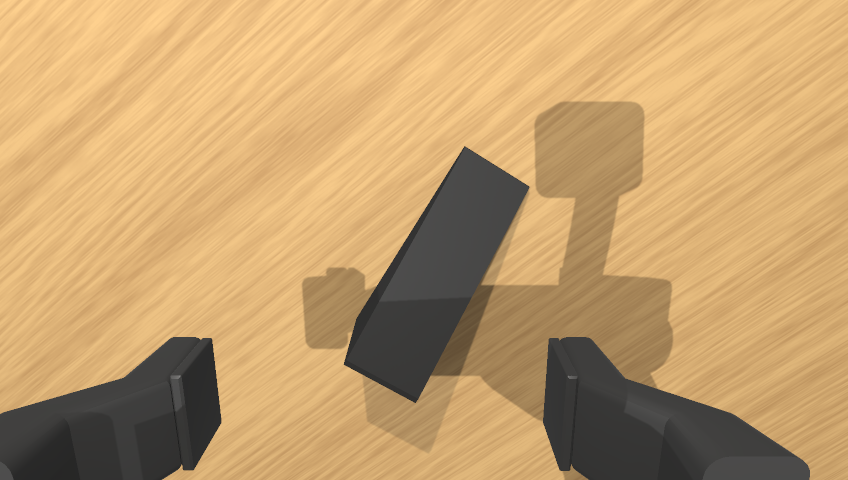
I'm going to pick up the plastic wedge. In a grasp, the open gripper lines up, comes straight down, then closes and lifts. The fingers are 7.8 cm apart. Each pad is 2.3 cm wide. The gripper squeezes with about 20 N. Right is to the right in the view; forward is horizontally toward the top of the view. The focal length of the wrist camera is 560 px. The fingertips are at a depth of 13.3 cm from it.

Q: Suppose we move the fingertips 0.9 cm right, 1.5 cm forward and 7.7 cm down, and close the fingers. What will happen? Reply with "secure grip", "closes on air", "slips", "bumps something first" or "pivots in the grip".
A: slips

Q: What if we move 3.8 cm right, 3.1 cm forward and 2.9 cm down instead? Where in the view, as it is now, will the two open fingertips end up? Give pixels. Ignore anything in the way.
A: (383, 225) and (670, 225)

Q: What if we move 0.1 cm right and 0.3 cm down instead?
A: (227, 373) and (547, 373)
